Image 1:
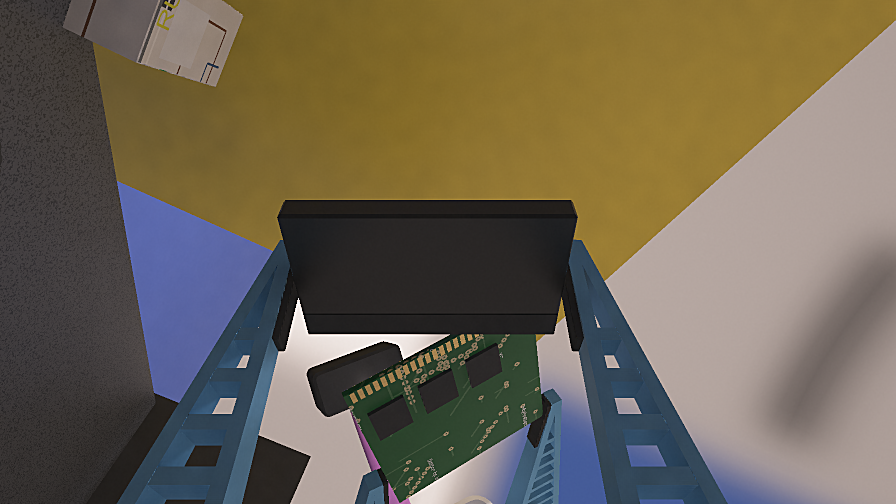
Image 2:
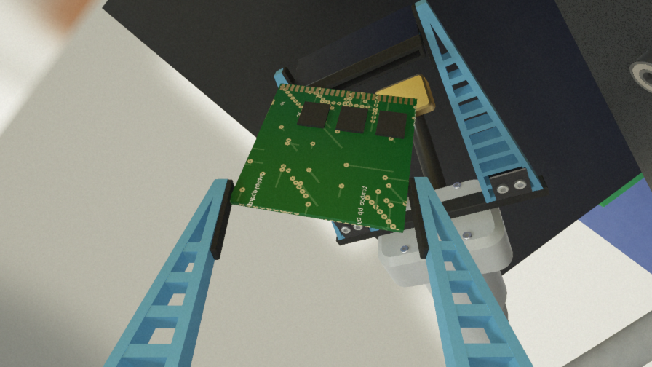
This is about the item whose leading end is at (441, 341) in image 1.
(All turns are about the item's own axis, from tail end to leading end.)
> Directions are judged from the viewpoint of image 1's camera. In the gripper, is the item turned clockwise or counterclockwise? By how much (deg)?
clockwise, 1°

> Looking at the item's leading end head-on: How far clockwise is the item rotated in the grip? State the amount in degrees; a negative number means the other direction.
1
